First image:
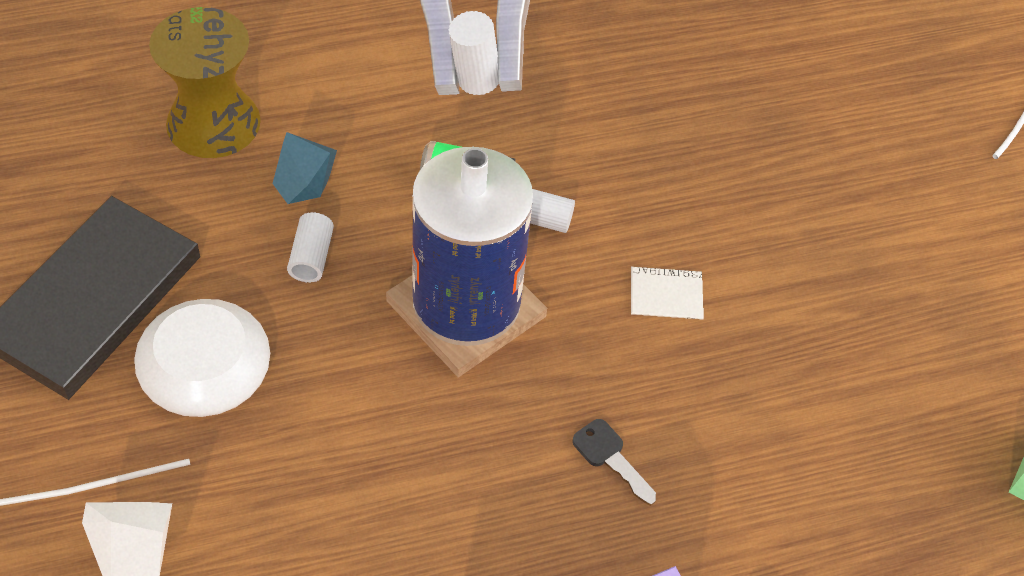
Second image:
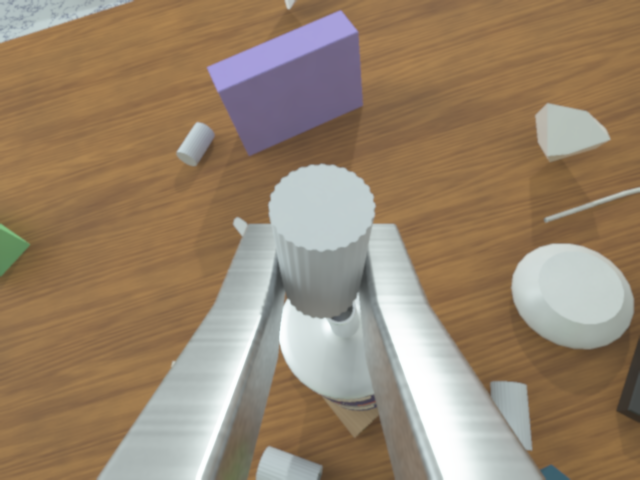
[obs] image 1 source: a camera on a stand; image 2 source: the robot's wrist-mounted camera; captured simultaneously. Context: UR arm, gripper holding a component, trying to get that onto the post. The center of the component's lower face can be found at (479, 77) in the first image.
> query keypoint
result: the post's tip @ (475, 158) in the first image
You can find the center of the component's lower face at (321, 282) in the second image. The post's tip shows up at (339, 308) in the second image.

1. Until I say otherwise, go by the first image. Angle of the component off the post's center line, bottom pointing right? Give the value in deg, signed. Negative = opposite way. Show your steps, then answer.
Bottom at (479, 77)
20 mm back along its center line: (473, 44)
If it were straight, that would be at (481, 41)
The difference has a component of 7.2 px left
At about 2.65 px/mm, that's 7.2 / 2.65 = 2.7 mm
Its back end leans asin(2.7 / 20) = 8° that way, so its bottom points right
Final answer: 8

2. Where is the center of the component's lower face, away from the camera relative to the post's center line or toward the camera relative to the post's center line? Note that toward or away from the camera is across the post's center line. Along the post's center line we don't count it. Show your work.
The first image: bottom at (479, 77), post at (475, 158)
The second image: bottom at (321, 282), post at (339, 308)
Let g be the gap along the axis, d the offset away from the first image's camera, and s the offset to the right in the first image
s ≈ -0.3 mm
In the first image it looks 31.2 mm out along the axis: 0.64 g + 0.77 d = 31.2
In the second image it looks 6.6 mm out along the axis: 0.29 g - 0.9 d + 0.33 s = 6.6
Solving: g = 41.6 mm, d = 6.0 mm
Final answer: away

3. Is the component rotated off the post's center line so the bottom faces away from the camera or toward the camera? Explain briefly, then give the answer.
If it were straight, the component would be seen about 43° from end-on
It's seen about 38° from end-on
Its back end leans 43 - 38 = 5° toward the camera, so its bottom points away from the camera
Final answer: away
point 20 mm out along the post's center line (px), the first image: (477, 126)
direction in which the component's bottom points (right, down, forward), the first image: [0.08, 0.49, 0.87]
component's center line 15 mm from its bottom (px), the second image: (321, 249)
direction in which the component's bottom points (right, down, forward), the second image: [0.00, 0.51, 0.86]
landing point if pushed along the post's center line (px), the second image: (339, 327)
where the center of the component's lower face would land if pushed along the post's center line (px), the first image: (475, 146)
